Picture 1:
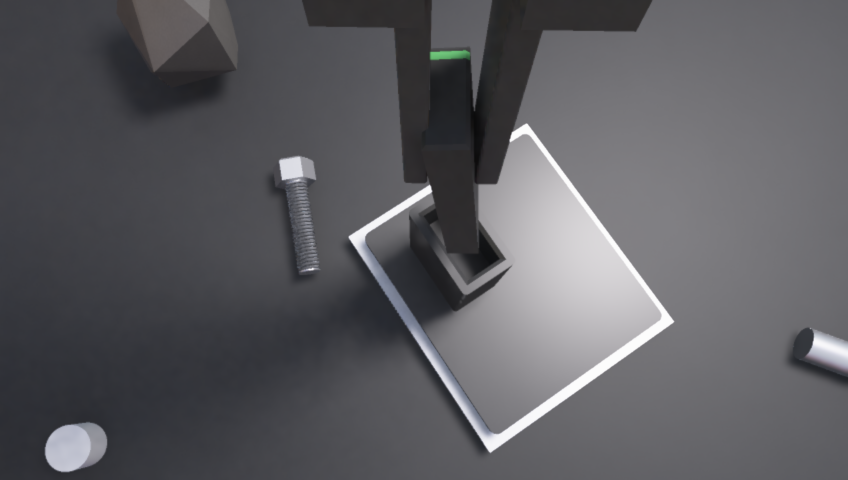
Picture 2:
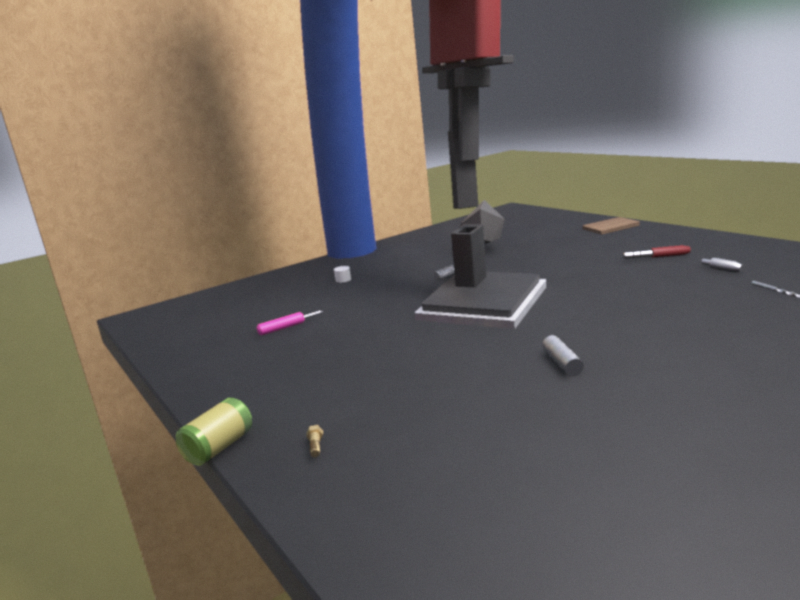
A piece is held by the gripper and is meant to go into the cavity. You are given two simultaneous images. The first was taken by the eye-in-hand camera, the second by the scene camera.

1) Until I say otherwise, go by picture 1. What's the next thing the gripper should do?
Swing the piece's back end 6.9° right and 5.1° down in the image, pivoting on its leading end. Turn it 34.6° counterclockwise, as seen from its back end. Then guide it straight in.
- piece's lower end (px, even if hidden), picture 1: (463, 218)
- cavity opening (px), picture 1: (461, 236)
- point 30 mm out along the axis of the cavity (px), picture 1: (469, 213)
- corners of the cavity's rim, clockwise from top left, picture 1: (423, 214), (455, 194), (500, 258), (468, 279)
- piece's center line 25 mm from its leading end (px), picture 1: (458, 187)
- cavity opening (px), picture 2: (467, 229)
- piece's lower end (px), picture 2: (465, 207)
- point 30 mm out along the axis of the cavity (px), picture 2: (464, 198)
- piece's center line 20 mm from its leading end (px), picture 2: (464, 186)
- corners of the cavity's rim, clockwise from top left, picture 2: (455, 232), (465, 225), (478, 225), (468, 232)
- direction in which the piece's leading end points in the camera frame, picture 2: [0.09, 0.98, 0.20]
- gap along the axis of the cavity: 20.3 mm
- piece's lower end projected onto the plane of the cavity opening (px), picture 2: (467, 228)
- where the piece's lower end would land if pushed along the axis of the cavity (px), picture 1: (458, 233)

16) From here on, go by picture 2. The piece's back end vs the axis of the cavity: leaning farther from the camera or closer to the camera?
farther
